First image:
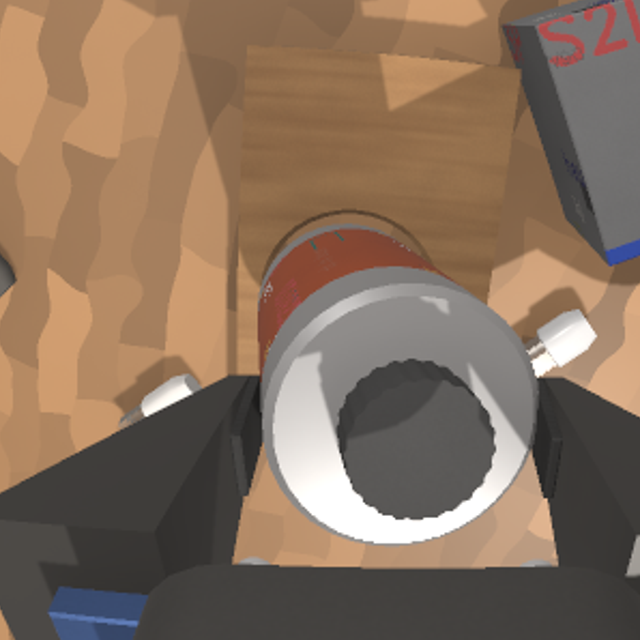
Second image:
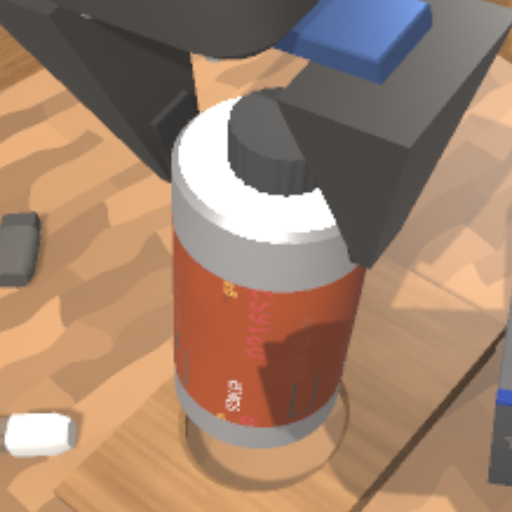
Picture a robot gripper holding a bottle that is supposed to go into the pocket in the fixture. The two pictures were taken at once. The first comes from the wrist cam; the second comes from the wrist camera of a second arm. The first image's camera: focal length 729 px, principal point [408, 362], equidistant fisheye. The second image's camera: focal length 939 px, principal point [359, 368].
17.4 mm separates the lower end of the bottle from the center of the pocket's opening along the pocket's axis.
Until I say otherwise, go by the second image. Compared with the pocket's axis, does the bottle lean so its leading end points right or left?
left
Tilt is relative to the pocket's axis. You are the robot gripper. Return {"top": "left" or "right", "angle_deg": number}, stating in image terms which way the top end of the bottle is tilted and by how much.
{"top": "right", "angle_deg": 13}
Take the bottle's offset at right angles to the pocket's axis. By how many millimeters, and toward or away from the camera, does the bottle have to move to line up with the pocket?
2.5 mm toward the camera.
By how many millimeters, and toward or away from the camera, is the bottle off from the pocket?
2.5 mm away from the camera.
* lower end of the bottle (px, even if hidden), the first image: [344, 309]
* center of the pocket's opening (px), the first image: [349, 296]
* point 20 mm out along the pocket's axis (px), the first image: [347, 318]
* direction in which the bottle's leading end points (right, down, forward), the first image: [-0.21, -0.30, 0.93]
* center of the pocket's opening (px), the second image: [263, 414]
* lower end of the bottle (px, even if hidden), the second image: [257, 381]
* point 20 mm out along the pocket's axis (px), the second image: [255, 384]
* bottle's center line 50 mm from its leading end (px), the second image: [267, 288]
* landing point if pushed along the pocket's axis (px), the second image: [264, 408]
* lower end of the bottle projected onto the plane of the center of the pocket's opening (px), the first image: [345, 290]
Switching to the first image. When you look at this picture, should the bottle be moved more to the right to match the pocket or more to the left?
right
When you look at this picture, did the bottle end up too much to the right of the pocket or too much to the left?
left
